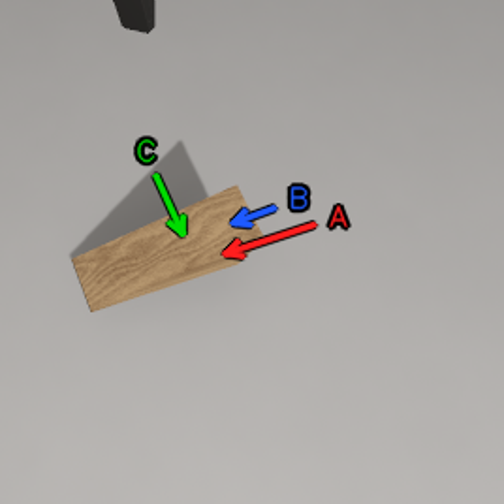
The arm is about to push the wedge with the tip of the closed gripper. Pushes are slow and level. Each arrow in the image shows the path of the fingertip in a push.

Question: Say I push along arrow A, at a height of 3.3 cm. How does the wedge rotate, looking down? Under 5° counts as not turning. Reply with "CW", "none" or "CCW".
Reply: CW
